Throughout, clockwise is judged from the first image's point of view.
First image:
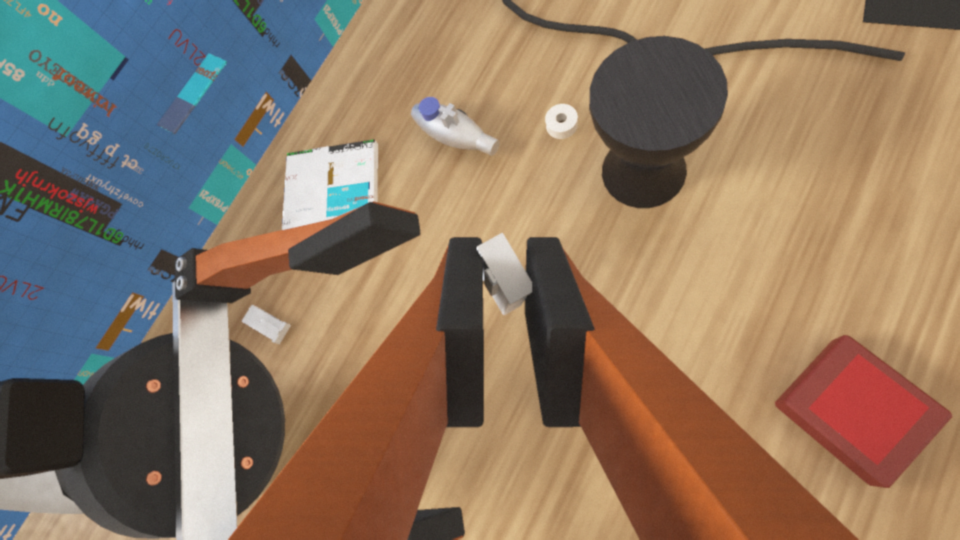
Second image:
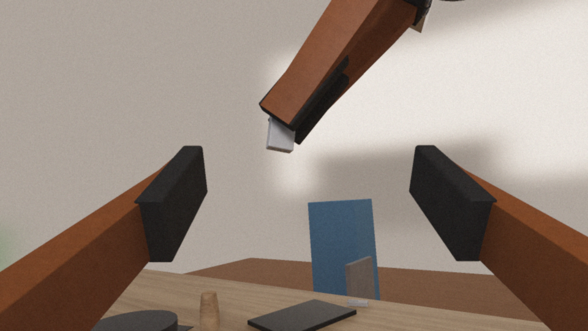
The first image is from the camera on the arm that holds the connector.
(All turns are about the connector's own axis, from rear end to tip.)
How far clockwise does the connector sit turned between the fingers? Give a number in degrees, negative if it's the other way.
-29.4
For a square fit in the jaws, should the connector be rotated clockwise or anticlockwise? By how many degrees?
clockwise, 29.4°
